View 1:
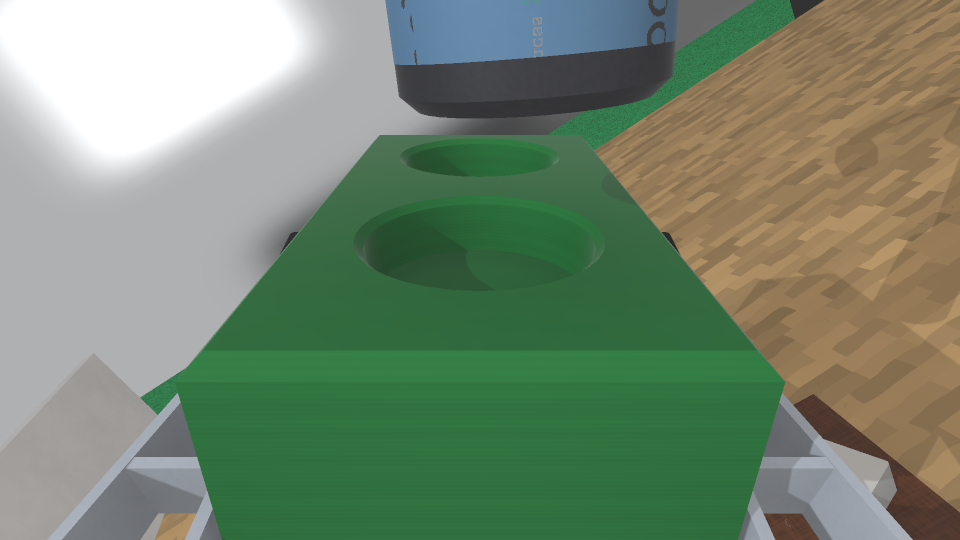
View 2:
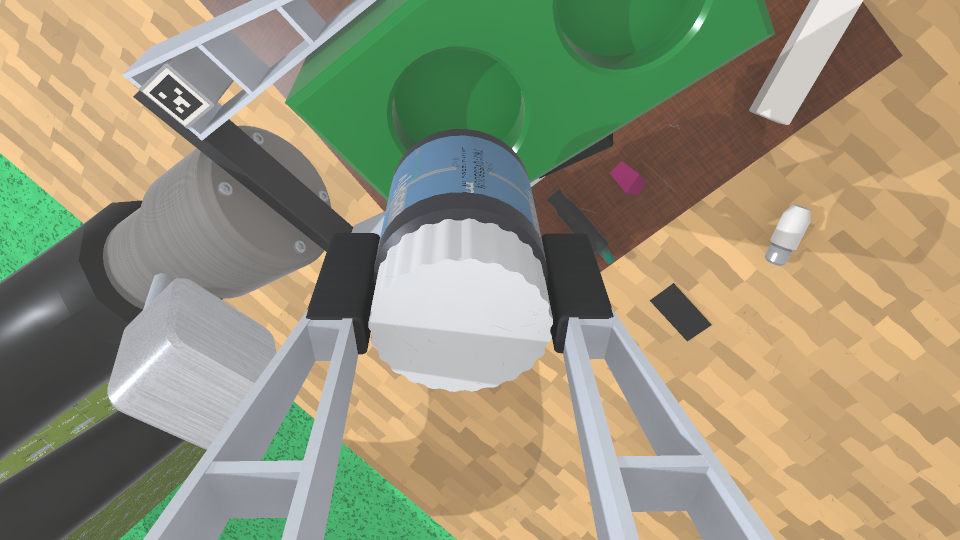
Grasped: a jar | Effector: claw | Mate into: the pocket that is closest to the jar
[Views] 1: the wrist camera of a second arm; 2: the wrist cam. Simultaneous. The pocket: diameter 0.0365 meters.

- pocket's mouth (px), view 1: [479, 233]
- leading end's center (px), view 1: [532, 98]
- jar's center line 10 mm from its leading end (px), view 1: [529, 15]
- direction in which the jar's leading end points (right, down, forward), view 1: [0.08, 0.91, 0.40]
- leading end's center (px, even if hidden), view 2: [461, 190]
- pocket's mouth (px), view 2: [459, 118]
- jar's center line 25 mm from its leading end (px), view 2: [461, 247]
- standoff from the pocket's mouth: 21.2 mm
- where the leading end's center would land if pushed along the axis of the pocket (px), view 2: [459, 147]
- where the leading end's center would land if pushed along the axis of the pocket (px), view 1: [526, 246]

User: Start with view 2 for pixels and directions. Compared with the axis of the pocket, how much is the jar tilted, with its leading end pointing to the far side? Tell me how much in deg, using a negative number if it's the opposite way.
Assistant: 4.8

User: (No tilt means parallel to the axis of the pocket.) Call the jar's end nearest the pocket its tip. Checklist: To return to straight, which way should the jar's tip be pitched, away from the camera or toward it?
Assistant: The tip should be pitched 4.8° toward the camera.

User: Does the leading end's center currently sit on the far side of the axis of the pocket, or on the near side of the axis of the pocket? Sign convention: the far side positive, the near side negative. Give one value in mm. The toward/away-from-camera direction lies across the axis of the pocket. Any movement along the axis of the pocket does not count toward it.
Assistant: 8.9

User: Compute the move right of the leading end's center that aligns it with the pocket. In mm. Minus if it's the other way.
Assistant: 0.4

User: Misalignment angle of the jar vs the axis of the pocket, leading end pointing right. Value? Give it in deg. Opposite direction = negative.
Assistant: 1.3
